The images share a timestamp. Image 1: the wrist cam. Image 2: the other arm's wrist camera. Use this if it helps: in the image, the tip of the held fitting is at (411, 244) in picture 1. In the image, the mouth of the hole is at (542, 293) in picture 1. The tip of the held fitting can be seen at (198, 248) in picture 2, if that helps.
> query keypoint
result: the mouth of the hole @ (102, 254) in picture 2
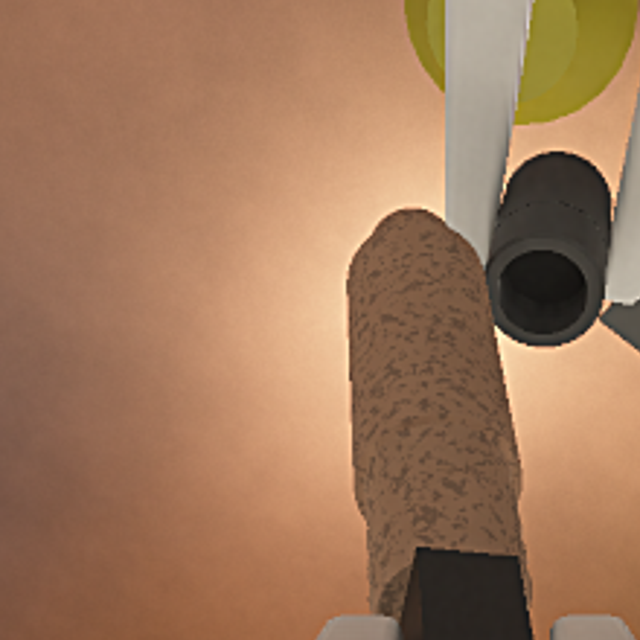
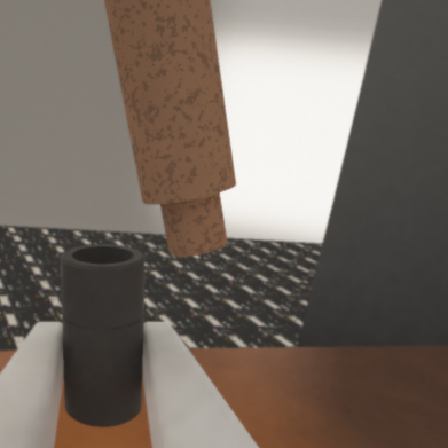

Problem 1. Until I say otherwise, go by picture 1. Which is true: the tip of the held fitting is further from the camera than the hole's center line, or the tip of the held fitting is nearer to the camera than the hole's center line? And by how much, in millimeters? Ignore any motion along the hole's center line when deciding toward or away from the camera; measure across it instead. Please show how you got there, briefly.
Picture 1: tip at (411, 244), hole at (542, 293)
Picture 2: tip at (198, 248), hole at (102, 254)
Let g be the gap along the axis, d the offset away from picture 1's camera, and s the offset to the right in picture 1
s ≈ -12.8 mm
In picture 1 it looks -2.3 mm out along the axis: 0.4 g + 0.91 d + 0.11 s = -2.3
In picture 2 it looks 0.8 mm out along the axis: 0.96 g + 0.28 d + 0.03 s = 0.8
Solving: g = 1.7 mm, d = -1.7 mm
So: Nearer, 1.7 mm

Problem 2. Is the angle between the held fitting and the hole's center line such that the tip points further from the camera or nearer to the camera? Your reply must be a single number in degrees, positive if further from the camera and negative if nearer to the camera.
-3

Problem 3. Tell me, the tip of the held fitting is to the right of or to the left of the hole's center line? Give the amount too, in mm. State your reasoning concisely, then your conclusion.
Tip at (411, 244), hole at (542, 293)
Gap along the axis ≈ 1.8 mm
Pushed straight in, it lands at (414, 237)
Its miss has a component of 138.0 px to the left
Scale that way ≈ 10.81 px/mm
Offset = 138.0 / 10.81 = 12.8 mm
So: Left, 12.8 mm

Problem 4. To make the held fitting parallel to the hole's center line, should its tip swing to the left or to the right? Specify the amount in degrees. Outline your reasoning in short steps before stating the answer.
Tip at (411, 244)
50 mm back along its center line: (452, 604)
If it were straight, that would be at (296, 545)
The difference has a component of 165.5 px to the right
At about 15.9 px/mm, that's 165.5 / 15.9 = 10.4 mm
Its back end leans asin(10.4 / 50) = 12° that way, so its tip points to the left
So: Right, 12°

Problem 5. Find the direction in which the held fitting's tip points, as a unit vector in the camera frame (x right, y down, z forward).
[-0.10, -0.61, 0.79]

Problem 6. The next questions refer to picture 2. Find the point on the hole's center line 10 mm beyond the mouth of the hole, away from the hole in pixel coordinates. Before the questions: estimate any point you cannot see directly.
(102, 181)

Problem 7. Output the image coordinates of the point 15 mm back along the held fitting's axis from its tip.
(178, 132)

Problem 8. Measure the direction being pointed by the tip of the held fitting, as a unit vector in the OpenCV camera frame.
[0.20, 0.94, 0.26]

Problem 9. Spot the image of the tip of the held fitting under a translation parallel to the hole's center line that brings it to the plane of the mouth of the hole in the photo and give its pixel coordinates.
(197, 261)
